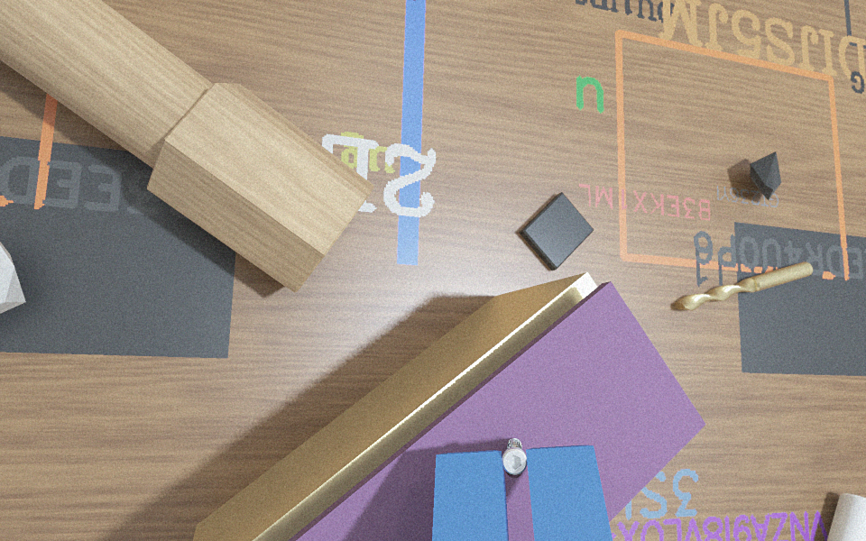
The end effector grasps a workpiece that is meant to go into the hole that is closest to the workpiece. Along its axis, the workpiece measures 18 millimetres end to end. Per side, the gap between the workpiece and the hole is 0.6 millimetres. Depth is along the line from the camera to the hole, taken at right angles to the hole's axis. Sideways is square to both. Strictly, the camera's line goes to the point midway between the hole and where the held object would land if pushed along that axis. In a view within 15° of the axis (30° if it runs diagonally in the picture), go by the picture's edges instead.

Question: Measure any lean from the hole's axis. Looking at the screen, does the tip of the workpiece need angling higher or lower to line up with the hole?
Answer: Lower
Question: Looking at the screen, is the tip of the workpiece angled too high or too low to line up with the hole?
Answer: Too high
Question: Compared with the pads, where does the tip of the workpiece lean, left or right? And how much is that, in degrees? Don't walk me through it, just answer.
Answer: 0 degrees
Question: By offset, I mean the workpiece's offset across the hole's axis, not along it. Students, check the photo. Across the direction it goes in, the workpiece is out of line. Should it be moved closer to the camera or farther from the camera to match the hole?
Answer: Farther
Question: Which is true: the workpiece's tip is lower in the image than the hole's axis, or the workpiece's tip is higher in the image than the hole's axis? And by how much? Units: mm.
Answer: Higher, 4.5 mm
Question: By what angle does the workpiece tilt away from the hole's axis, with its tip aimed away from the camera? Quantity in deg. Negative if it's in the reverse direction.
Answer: 23
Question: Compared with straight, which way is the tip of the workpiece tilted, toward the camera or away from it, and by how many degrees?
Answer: Away from the camera, 23°
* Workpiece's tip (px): (514, 444)
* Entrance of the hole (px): (514, 468)
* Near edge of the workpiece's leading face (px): (507, 442)
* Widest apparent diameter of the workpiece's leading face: 15 px
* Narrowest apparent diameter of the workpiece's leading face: 14 px
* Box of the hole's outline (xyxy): [505, 458, 523, 478]
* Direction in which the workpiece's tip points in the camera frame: [0.13, 0.10, 0.99]
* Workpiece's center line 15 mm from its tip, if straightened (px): (548, 454)
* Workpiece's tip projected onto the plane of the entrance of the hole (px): (513, 444)
